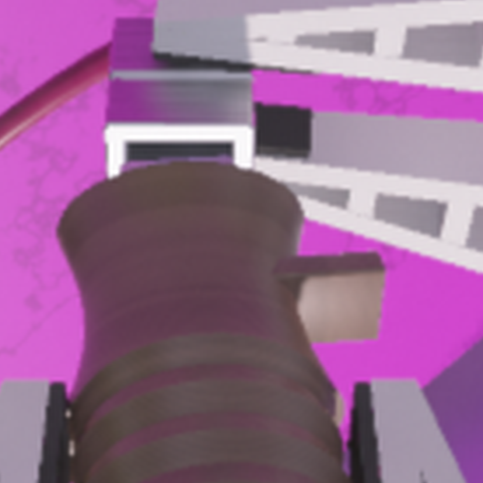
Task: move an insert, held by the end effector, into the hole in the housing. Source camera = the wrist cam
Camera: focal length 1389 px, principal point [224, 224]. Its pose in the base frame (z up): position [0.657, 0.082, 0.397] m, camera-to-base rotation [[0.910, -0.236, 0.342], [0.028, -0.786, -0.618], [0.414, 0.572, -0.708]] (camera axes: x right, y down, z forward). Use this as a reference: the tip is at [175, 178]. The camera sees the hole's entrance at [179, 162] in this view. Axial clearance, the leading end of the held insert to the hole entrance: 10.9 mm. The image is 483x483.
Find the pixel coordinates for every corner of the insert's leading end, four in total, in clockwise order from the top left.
[121, 162], [229, 156], [228, 194], [123, 201]
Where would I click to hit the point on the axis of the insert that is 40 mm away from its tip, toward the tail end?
[207, 457]
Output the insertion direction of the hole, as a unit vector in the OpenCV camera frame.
[-0.01, -0.68, 0.73]
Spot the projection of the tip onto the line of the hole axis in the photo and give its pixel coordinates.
[178, 222]
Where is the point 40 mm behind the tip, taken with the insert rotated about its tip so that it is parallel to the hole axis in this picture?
[167, 460]
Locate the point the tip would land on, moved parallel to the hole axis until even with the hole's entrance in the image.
[177, 118]
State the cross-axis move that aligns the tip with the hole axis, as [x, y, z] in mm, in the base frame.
[0.6, -6.8, -0.4]
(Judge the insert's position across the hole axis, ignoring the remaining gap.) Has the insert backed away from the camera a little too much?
No
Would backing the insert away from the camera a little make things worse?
No
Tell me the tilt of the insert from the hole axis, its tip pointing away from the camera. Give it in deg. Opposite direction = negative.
1
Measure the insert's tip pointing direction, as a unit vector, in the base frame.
[0.32, 0.08, -0.94]
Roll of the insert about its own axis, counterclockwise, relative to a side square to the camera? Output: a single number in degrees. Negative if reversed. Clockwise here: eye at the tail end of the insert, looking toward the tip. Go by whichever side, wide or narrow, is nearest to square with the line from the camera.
-4
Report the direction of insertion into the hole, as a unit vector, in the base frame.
[0.40, 0.09, -0.91]
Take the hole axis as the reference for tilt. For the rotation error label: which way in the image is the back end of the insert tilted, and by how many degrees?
Right, 5°
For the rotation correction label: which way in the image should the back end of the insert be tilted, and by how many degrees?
Left, 5°
